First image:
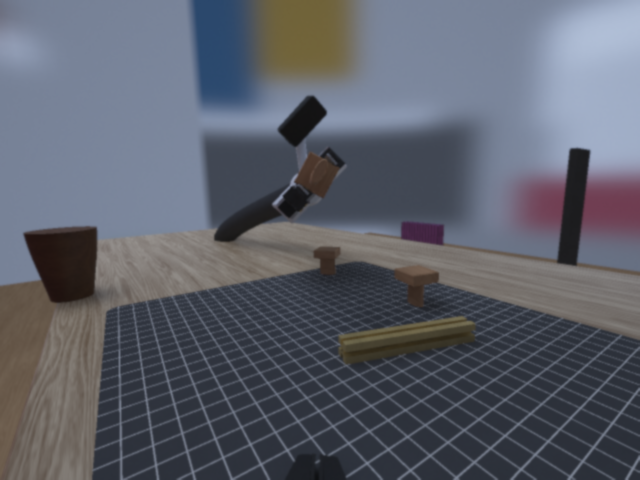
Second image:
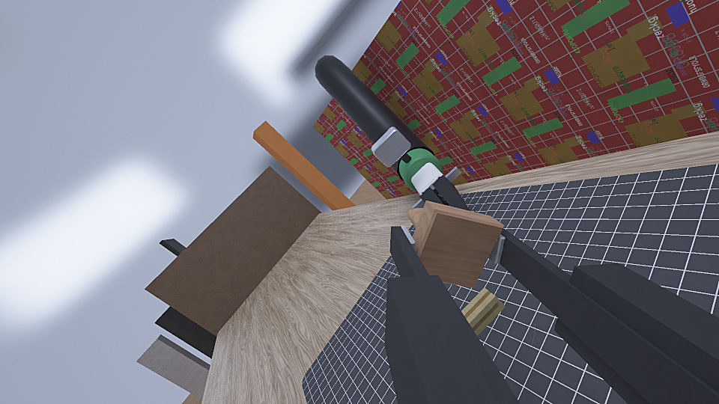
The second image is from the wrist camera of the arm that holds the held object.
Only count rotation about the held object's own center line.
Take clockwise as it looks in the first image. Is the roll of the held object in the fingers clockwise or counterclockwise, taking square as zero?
Counterclockwise
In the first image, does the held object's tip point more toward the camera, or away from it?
Toward
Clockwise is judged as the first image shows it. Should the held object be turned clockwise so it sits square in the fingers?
Yes
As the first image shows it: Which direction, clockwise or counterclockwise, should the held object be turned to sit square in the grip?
Clockwise
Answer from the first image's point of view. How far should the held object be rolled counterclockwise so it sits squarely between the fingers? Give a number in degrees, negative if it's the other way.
-16
